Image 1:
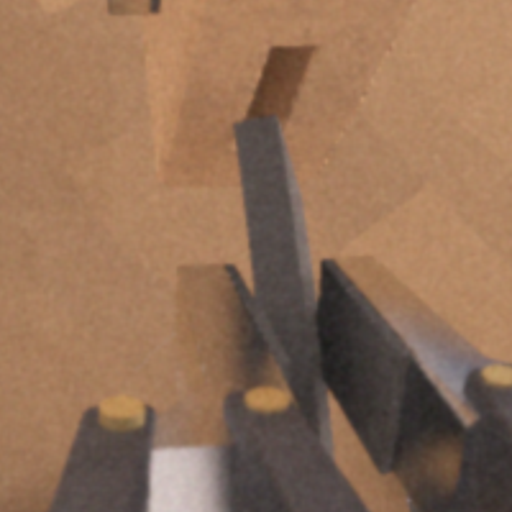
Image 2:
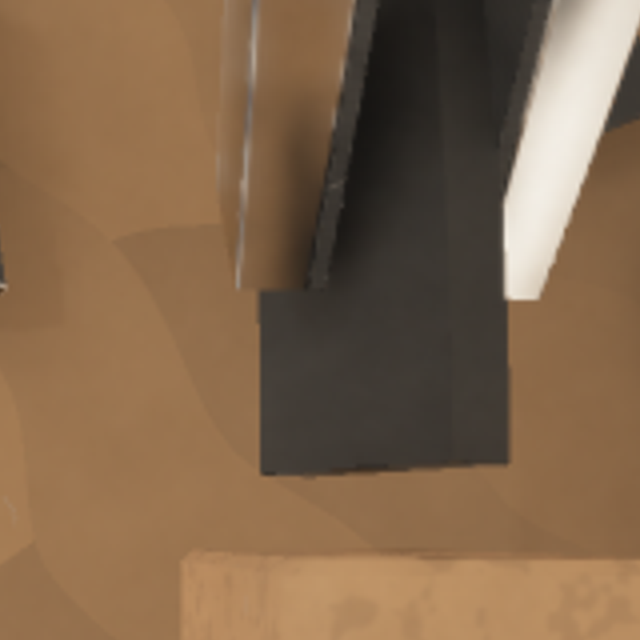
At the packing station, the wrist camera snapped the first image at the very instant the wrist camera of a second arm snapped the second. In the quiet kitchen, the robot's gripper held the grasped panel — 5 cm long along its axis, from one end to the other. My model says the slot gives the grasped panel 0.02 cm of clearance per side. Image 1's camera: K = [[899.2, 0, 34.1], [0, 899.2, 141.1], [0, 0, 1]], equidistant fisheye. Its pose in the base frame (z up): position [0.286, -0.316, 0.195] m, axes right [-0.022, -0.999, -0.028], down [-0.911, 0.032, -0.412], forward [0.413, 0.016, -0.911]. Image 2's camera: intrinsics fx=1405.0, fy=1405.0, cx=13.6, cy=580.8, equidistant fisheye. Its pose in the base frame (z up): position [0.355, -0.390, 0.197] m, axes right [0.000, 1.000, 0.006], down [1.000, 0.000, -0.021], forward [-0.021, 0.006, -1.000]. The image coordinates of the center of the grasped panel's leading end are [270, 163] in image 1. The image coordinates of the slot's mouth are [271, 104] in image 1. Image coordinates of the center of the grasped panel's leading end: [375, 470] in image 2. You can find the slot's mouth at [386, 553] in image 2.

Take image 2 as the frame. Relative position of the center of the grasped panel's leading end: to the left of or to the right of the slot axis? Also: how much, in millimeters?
1.1 mm left
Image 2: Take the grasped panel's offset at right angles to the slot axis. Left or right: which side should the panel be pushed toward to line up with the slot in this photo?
right
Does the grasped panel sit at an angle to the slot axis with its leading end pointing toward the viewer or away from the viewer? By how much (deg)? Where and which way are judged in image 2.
0°
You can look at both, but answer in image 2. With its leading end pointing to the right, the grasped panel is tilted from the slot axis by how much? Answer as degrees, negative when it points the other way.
0
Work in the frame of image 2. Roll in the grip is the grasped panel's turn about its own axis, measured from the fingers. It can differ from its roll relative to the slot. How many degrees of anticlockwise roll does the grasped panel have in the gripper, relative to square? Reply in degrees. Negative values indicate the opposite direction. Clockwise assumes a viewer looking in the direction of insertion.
20
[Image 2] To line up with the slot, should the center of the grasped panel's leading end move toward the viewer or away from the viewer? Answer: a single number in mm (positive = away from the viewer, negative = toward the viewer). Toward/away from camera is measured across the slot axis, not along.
-5.1
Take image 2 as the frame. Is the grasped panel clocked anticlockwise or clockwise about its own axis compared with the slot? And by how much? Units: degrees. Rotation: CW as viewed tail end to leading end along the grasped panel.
20° anticlockwise
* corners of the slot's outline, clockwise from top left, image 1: [271, 47], [317, 47], [271, 151], [232, 152]
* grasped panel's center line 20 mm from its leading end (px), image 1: [286, 278]
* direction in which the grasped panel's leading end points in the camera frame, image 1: [-0.02, -0.89, 0.46]
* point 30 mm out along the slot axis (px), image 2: [382, 245]
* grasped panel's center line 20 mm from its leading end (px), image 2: [371, 273]
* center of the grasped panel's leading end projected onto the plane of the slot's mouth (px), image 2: [375, 552]
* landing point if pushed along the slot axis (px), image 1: [264, 120]
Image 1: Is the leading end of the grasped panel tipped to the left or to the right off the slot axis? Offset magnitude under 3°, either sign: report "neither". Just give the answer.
neither
